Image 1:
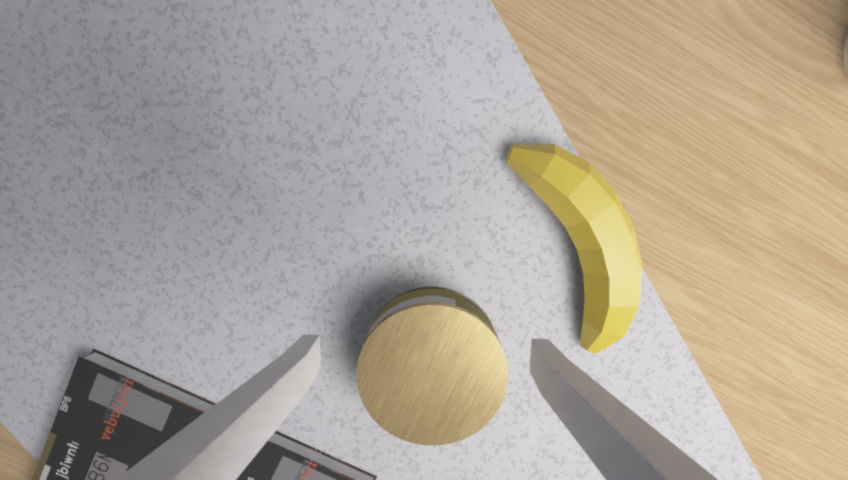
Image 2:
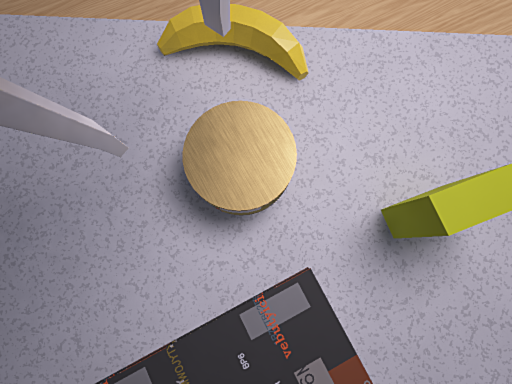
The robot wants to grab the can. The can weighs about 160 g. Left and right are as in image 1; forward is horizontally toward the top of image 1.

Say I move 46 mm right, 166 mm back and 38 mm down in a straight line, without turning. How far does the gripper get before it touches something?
All the way
